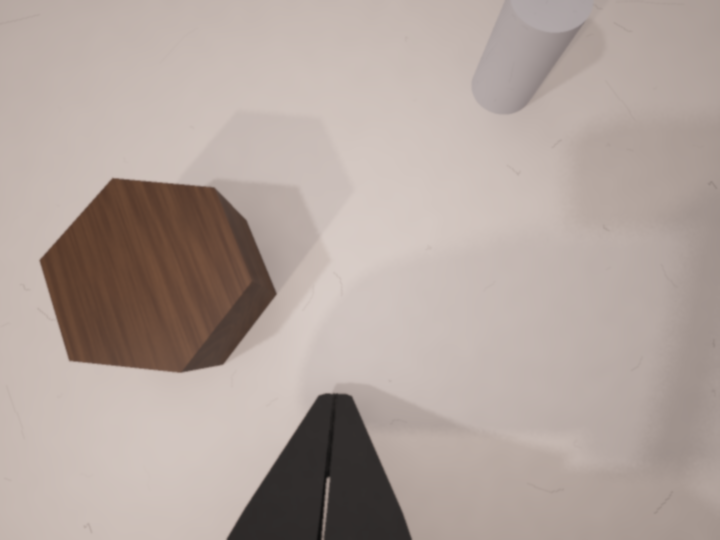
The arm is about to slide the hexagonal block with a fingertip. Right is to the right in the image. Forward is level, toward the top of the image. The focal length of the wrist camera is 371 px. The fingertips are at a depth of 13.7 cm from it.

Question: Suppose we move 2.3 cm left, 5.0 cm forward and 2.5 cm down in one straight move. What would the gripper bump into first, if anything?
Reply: The table
